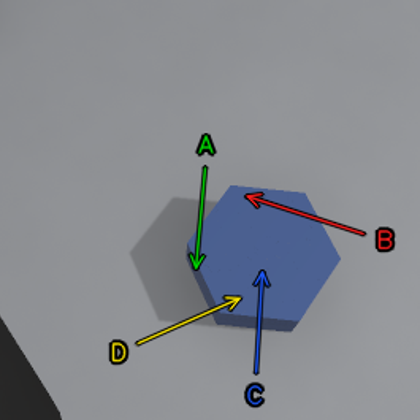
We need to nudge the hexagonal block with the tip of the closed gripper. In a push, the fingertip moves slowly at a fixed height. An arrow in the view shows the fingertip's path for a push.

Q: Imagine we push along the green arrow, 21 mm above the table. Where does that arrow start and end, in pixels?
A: From [205, 167] to [195, 267]

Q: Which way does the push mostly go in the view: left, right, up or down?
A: down

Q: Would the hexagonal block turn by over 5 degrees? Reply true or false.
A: true
